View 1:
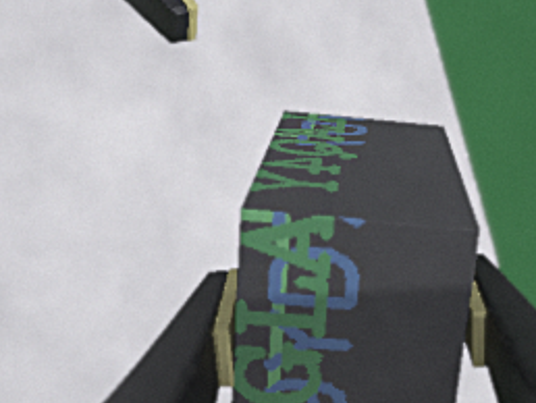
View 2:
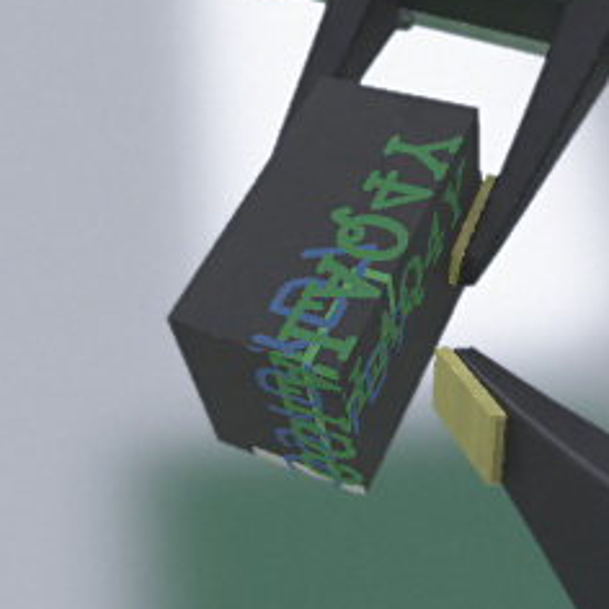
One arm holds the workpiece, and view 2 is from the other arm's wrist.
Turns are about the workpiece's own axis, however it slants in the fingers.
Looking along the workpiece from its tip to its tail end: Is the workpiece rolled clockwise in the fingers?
no

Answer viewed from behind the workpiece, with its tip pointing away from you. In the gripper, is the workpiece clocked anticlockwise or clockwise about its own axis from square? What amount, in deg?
8° clockwise

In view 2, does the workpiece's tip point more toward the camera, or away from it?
toward

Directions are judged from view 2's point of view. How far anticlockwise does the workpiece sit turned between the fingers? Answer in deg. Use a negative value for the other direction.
+8
